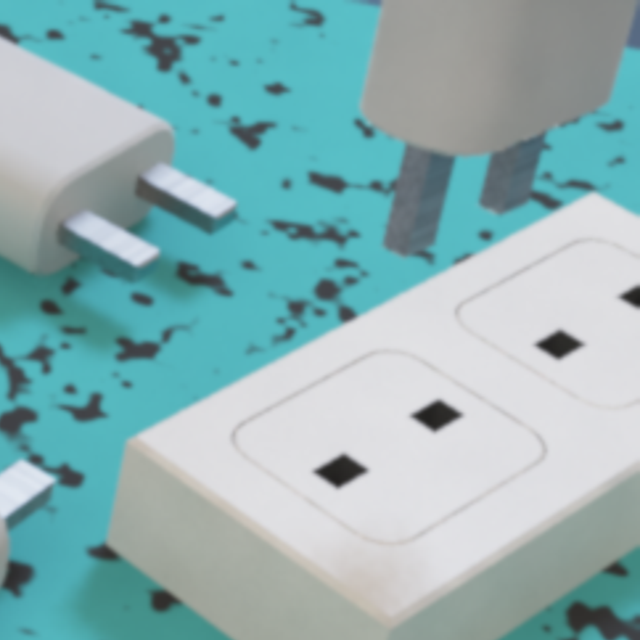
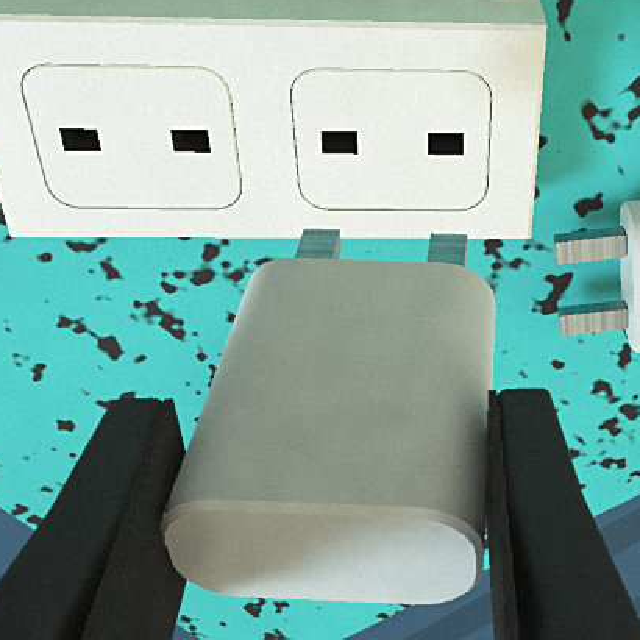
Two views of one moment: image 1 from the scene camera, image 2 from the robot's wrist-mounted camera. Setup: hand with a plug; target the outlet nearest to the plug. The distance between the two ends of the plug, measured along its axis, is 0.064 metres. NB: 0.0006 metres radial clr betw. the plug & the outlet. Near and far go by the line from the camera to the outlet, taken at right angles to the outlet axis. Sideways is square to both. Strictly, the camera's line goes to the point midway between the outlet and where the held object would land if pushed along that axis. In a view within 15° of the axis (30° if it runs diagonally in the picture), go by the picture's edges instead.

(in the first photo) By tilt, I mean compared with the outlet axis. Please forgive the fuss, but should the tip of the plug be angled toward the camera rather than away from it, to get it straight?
No

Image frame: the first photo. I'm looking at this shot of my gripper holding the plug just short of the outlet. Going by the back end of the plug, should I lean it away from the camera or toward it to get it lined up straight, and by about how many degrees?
Toward the camera, 7°

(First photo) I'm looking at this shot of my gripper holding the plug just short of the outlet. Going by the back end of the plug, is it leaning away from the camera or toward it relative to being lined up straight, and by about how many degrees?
Away from the camera, 7°

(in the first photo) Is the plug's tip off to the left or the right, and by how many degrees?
The right, 2°
